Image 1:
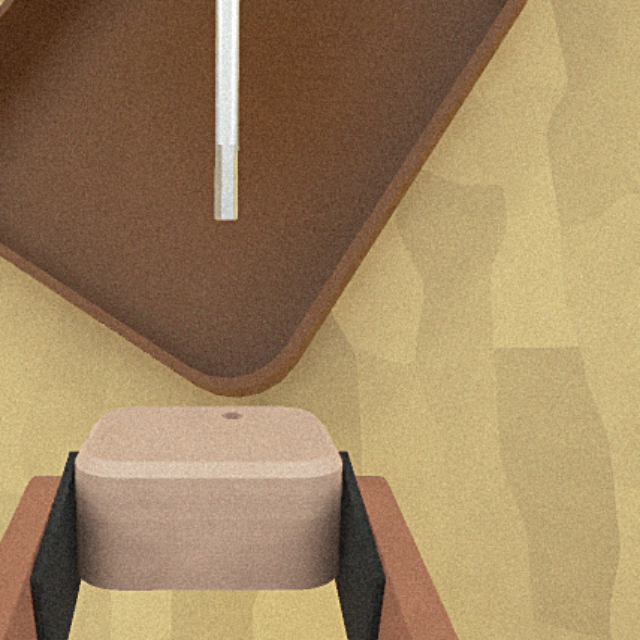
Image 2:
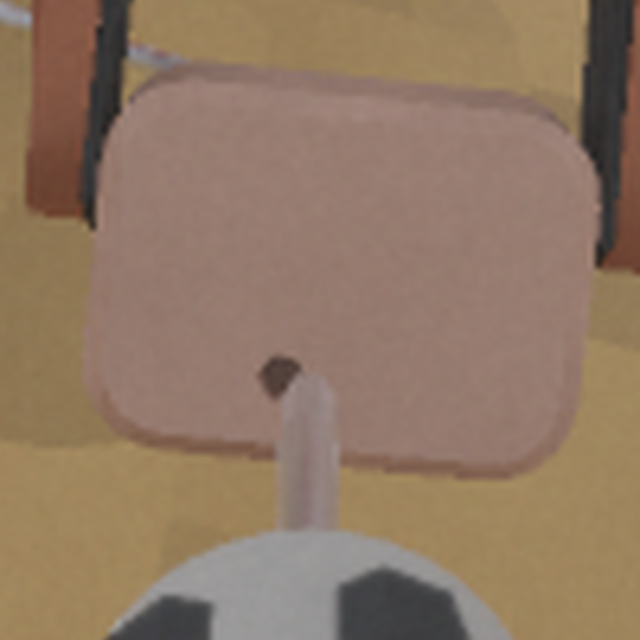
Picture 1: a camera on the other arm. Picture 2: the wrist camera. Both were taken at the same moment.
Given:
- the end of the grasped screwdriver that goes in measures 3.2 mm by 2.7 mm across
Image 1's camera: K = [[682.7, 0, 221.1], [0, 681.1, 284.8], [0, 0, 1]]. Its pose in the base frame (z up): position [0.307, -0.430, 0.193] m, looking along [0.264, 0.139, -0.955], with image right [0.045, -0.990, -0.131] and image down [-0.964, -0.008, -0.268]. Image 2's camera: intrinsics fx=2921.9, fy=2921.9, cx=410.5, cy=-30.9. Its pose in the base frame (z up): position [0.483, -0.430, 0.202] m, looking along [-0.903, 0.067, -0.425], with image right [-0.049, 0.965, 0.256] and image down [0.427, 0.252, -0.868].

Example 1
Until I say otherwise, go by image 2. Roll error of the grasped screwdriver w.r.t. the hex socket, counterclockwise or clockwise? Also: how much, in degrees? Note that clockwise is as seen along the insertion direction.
Can't tell exactly from this view: probably between 8° clockwise and 25° counterclockwise. I'd look again from closer, or from another side.

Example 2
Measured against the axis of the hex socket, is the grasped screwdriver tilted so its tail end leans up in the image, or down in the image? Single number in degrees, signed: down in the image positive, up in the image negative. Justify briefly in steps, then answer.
Tip at (309, 397)
30 mm back along its center line: (308, 540)
If it were straight, that would be at (309, 526)
The difference has a component of 14.4 px down in the image
At about 20.43 px/mm, that's 14.4 / 20.43 = 0.7 mm
Its tail end leans asin(0.7 / 30) = 1° that way, so its tip points up in the image
=> 1

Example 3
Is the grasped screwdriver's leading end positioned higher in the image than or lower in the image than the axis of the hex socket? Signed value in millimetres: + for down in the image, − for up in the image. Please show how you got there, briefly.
Tip at (309, 397), hex socket at (282, 378)
Gap along the axis ≈ 29.3 mm
Pushed straight in, it lands at (308, 307)
Its miss has a component of 69.8 px up in the image
Scale that way ≈ 14.44 px/mm
Offset = 69.8 / 14.44 = 4.8 mm
=> -4.8
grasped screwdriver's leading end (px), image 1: (226, 219)
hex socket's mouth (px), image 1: (232, 415)
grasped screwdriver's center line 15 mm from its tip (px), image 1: (226, 108)
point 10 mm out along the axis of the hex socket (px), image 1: (233, 350)
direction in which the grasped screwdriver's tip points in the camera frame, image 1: [-0.01, 1.00, 0.10]
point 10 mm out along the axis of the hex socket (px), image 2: (280, 408)
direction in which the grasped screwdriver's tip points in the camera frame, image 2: [-0.03, -0.09, 1.00]
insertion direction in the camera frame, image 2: [-0.04, -0.06, 1.00]
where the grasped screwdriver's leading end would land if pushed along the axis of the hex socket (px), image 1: (224, 426)

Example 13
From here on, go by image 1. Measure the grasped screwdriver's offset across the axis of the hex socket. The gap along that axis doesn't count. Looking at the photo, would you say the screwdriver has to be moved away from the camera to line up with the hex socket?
Yes

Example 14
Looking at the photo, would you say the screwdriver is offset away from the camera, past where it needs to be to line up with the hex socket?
No
